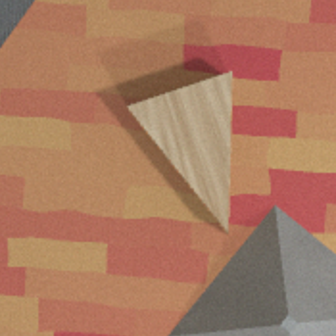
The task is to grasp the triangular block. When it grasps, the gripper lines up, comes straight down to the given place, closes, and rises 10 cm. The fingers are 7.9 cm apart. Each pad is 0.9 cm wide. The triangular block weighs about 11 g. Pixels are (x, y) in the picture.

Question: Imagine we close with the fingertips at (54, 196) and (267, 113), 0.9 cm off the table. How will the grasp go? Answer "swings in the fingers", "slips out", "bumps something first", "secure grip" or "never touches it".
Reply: secure grip
